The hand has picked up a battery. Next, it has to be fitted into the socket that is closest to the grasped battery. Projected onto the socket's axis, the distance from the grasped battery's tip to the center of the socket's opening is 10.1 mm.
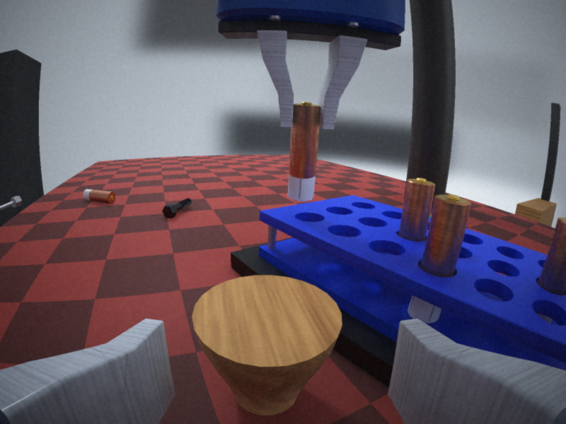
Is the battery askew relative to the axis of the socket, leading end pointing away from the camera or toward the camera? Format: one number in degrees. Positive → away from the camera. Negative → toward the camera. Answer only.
9.4
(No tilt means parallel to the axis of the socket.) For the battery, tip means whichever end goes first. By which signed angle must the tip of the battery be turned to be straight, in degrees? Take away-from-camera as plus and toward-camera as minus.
-9.4°
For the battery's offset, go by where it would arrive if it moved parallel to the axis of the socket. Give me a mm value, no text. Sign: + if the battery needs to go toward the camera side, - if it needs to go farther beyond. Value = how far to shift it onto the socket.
4.3
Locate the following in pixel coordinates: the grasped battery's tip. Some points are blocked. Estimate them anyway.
(300, 196)
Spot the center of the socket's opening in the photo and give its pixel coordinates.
(309, 216)
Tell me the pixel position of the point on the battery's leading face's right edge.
(313, 197)
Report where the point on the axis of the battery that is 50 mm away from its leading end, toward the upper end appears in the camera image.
(306, 104)
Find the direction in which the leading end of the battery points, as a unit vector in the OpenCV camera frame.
[-0.04, 0.90, 0.42]
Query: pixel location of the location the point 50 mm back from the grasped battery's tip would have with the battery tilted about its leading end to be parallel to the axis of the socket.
(305, 104)
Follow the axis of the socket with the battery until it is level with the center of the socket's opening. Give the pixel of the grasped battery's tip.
(299, 213)
